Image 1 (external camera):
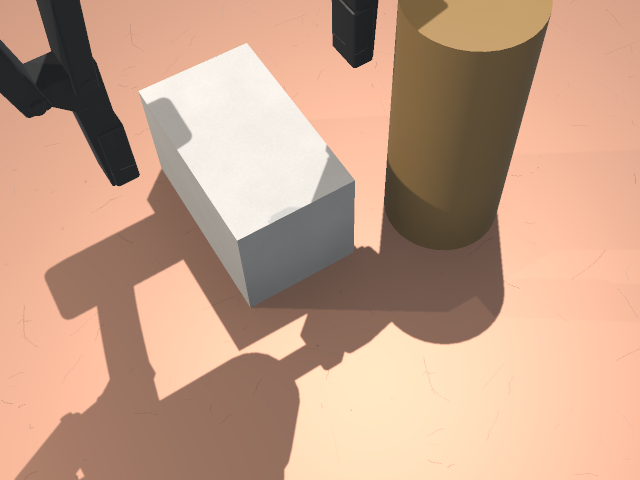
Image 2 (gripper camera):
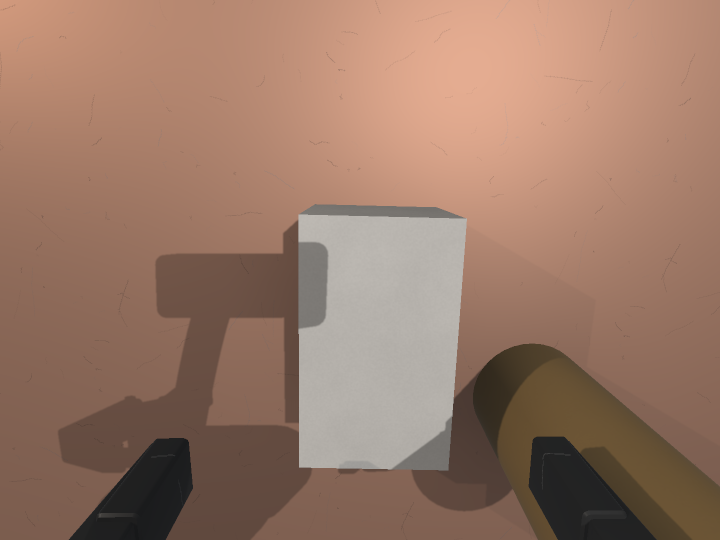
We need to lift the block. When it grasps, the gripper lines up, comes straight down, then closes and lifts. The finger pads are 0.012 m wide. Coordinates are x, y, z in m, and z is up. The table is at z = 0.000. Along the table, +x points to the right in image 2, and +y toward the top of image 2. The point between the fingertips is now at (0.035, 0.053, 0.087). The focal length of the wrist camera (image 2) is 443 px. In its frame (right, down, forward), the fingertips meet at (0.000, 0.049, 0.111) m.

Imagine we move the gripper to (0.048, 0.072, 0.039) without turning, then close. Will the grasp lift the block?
Yes
